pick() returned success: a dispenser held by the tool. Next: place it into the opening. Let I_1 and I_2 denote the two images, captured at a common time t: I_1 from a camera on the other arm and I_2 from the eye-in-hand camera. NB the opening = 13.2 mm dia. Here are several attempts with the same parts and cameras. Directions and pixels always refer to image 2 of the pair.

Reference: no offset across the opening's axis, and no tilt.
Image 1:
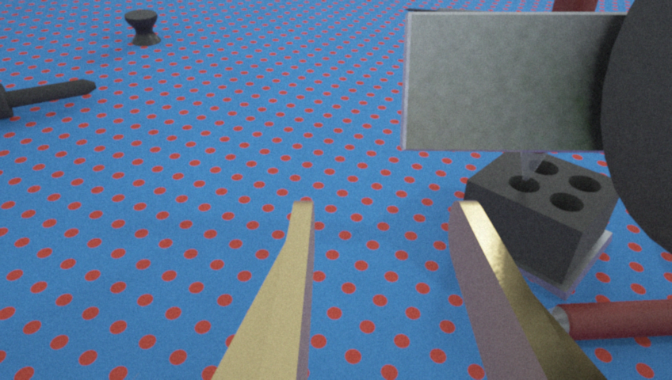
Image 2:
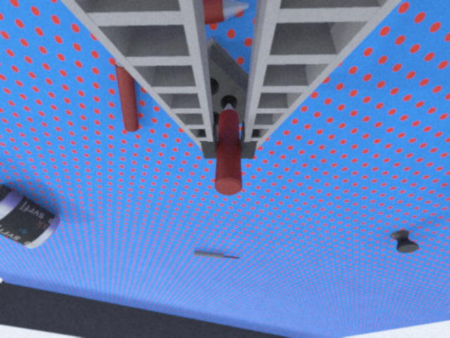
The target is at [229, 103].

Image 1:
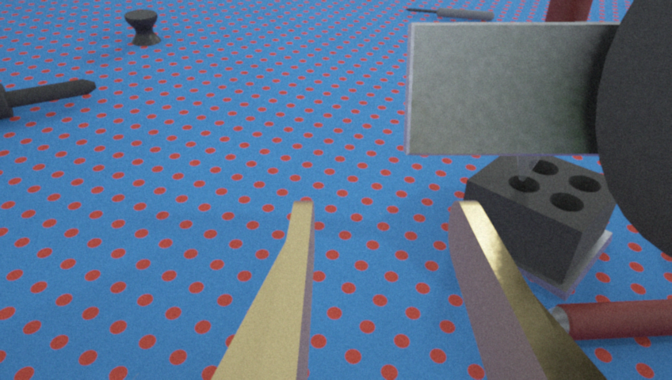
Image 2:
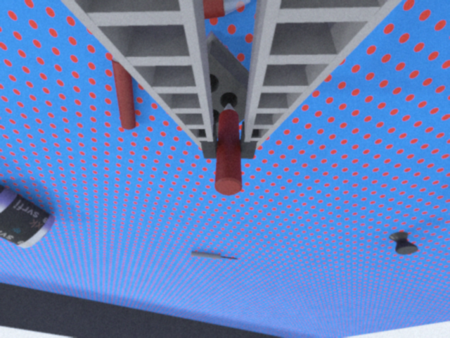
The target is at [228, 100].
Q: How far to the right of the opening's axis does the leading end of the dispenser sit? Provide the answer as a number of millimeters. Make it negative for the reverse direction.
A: +0.1
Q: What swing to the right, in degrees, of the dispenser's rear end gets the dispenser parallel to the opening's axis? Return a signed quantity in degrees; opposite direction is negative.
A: 0
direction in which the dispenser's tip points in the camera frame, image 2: [0.03, -0.72, 0.70]

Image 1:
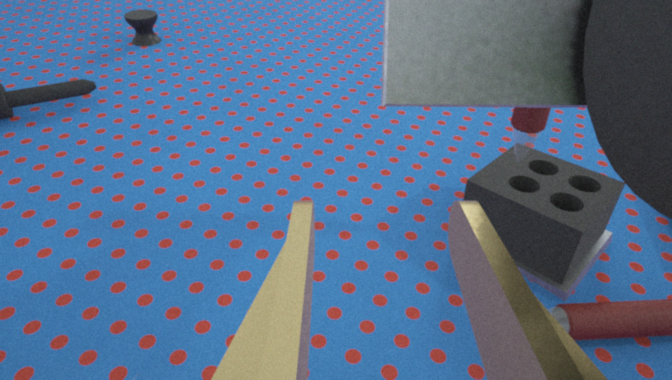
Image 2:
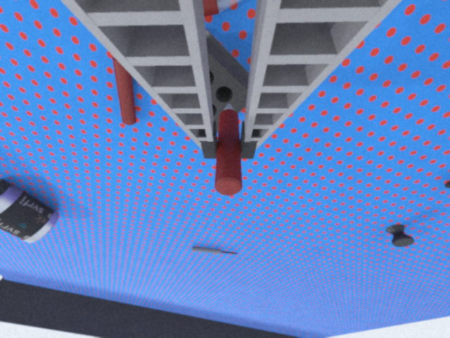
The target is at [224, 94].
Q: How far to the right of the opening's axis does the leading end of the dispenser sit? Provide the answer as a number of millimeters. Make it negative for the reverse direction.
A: +3.9
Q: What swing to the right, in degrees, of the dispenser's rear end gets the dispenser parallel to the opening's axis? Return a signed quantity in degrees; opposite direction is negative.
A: 0
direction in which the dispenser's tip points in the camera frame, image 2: [0.03, -0.72, 0.70]

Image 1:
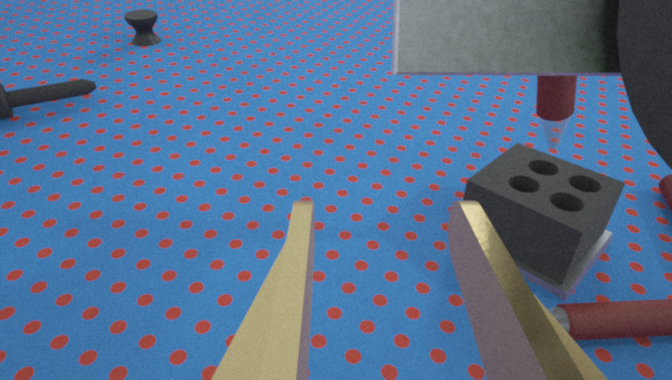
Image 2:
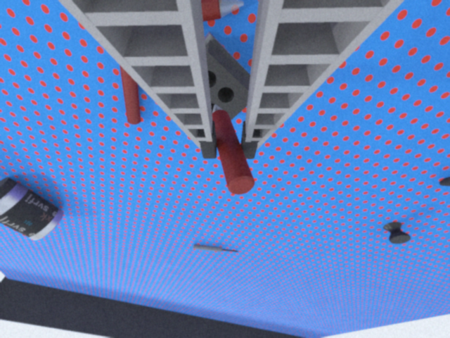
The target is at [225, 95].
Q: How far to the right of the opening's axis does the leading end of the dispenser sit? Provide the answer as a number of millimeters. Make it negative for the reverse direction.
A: -7.3
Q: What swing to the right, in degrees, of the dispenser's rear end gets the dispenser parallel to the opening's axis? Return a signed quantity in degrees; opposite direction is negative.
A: -12
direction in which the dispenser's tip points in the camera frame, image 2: [-0.18, -0.70, 0.69]
